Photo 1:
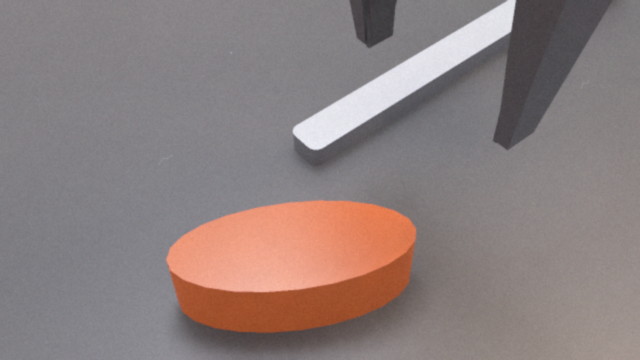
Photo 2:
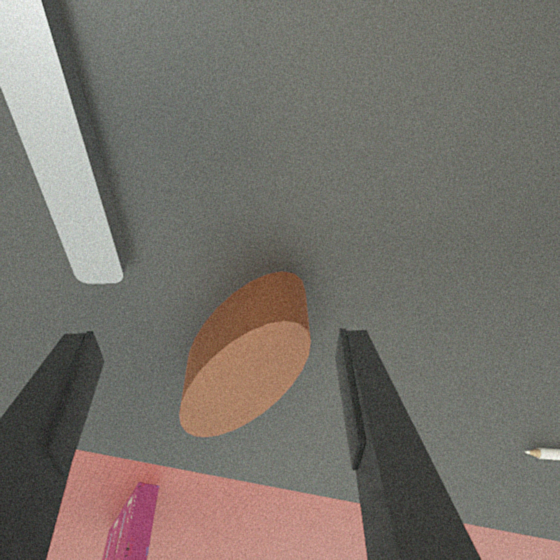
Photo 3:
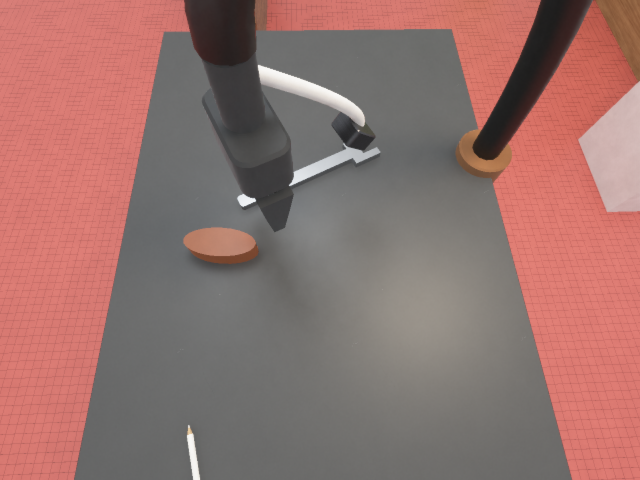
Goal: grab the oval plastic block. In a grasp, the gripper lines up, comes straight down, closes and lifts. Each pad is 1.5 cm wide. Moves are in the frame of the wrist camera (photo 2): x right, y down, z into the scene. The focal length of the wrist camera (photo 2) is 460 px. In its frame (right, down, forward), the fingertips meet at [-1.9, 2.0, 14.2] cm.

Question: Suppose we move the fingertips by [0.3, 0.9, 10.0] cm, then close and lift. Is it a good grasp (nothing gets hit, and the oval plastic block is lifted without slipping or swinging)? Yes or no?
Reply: Yes

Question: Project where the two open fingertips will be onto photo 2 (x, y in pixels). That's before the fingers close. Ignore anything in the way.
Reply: [180, 335] and [319, 334]

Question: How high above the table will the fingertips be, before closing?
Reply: 0.6 cm

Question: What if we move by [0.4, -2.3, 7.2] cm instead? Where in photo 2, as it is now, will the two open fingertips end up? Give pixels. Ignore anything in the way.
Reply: [168, 275] and [325, 273]

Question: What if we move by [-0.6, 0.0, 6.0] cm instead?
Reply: [140, 326] and [307, 324]
